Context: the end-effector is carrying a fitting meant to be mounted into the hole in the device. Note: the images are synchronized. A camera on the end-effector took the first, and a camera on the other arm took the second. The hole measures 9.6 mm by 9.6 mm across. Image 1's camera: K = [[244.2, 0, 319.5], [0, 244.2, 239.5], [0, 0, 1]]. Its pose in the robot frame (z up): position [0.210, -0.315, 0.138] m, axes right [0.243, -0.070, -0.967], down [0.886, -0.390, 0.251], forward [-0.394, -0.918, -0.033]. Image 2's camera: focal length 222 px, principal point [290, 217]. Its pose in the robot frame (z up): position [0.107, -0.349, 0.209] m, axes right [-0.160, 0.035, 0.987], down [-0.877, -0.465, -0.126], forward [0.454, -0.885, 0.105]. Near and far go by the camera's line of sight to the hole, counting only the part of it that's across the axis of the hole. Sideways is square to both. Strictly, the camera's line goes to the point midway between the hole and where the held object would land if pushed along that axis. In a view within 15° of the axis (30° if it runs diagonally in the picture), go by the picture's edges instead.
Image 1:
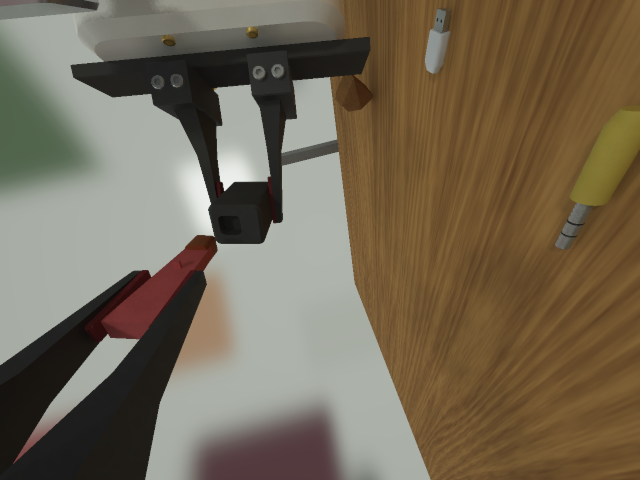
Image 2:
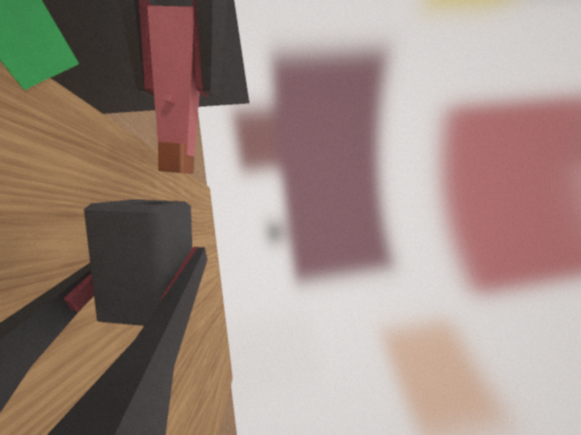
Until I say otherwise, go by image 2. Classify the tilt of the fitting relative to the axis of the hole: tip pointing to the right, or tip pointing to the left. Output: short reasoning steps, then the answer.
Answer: Tip at [176, 172]
30 mm back along its center line: [177, 72]
If it were straight, that would be at [171, 72]
The difference has a component of 5.4 px to the right
At about 3.81 px/mm, that's 5.4 / 3.81 = 1.4 mm
Its rear end leans asin(1.4 / 30) = 3° that way, so its tip points to the left
So: left
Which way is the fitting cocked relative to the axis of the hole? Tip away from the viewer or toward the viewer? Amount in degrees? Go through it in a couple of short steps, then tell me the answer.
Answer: Tip at [176, 172]
30 mm back along its center line: [177, 72]
If it were straight, that would be at [171, 72]
The difference has a component of 1.3 px toward the viewer
At about 1.34 px/mm, that's 1.3 / 1.34 = 1.0 mm
Its rear end leans asin(1.0 / 30) = 2° that way, so its tip points away from the viewer
So: away, 2 degrees
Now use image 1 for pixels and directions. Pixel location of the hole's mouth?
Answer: [230, 225]
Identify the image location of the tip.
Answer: [207, 243]
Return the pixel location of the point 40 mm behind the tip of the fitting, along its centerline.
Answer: [144, 315]
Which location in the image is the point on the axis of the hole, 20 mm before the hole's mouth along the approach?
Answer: [214, 249]
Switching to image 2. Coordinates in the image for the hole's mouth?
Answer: [149, 202]
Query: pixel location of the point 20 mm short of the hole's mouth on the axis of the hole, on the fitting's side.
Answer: [145, 137]
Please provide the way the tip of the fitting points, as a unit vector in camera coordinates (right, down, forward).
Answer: [-0.09, 0.98, 0.17]
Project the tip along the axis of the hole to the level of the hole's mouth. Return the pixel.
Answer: [178, 202]
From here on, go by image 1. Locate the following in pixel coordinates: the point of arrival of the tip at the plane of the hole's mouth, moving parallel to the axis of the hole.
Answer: [215, 232]
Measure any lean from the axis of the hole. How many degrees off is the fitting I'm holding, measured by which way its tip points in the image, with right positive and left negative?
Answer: 3°
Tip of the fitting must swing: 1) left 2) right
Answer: 1
